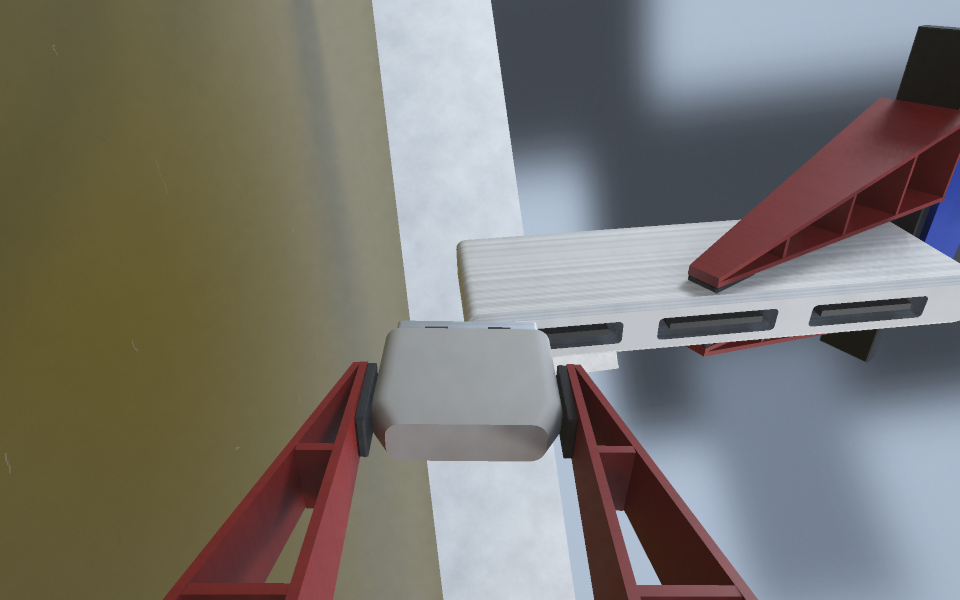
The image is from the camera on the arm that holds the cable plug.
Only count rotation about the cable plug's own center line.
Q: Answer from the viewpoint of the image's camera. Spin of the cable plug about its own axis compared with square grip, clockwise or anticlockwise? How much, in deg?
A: 0 degrees
